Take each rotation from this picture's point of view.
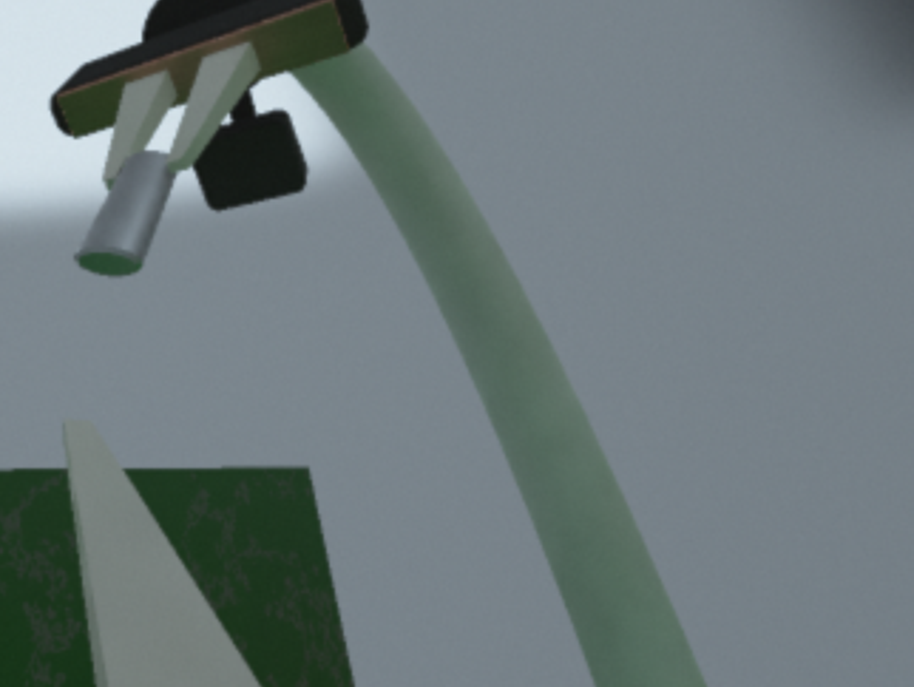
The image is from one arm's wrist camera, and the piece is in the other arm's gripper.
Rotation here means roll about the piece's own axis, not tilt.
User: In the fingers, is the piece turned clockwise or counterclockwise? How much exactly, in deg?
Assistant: Clockwise, 19.2°
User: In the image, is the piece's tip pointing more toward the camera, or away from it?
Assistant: Toward
